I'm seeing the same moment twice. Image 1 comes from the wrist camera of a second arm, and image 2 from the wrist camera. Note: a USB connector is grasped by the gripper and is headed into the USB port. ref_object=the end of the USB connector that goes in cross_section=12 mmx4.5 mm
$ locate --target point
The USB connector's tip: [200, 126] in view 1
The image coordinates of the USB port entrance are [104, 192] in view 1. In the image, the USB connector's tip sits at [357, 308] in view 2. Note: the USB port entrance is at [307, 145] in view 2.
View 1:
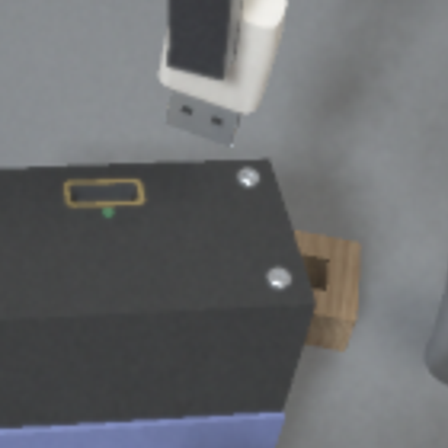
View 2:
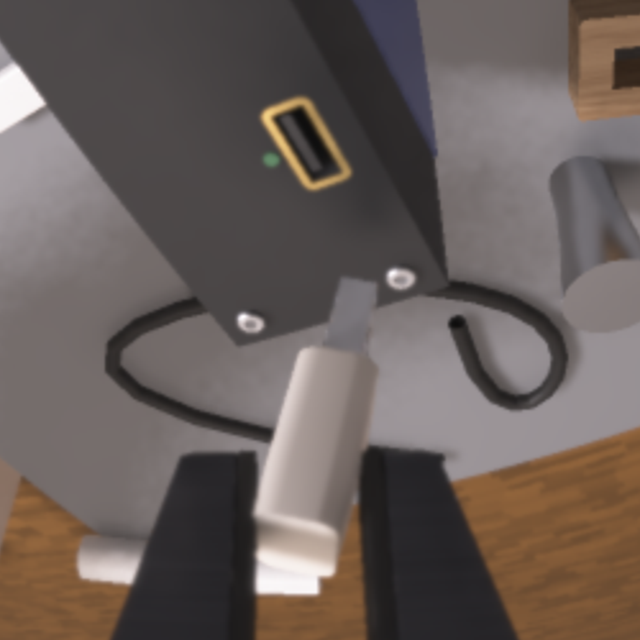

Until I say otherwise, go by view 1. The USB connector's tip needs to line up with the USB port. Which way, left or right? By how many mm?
left, 15 mm
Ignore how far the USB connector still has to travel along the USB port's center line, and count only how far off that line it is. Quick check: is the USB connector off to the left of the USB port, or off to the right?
It's off to the right.
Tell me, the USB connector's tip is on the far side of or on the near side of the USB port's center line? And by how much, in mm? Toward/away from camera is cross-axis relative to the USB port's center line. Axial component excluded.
far side, 4 mm
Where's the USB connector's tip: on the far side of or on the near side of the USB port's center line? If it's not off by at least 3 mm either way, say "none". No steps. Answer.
far side
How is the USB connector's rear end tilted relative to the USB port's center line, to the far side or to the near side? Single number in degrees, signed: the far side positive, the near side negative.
-11
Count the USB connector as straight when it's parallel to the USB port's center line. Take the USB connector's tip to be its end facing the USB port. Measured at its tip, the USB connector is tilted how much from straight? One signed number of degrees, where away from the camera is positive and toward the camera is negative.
+11°
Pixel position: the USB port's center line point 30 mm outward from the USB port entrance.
[117, 59]
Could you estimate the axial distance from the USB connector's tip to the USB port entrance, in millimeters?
15 mm
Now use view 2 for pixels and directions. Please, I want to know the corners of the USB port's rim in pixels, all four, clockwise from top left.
[268, 116], [302, 103], [344, 172], [311, 184]
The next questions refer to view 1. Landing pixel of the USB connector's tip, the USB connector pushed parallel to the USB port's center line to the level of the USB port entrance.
[190, 189]
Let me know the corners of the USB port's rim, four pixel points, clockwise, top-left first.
[68, 185], [135, 182], [140, 200], [71, 203]
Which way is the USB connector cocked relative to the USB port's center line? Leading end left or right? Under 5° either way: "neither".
neither
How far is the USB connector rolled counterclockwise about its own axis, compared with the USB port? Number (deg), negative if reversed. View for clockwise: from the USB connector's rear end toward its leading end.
-27
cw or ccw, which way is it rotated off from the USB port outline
cw
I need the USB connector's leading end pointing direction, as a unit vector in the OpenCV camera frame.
[0.00, 0.48, 0.88]
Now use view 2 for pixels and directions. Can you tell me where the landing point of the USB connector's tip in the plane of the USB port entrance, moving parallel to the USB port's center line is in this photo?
[357, 227]
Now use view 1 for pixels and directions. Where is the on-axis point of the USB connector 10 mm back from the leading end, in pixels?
[210, 89]
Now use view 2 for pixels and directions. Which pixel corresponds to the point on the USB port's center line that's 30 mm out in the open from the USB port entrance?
[294, 323]
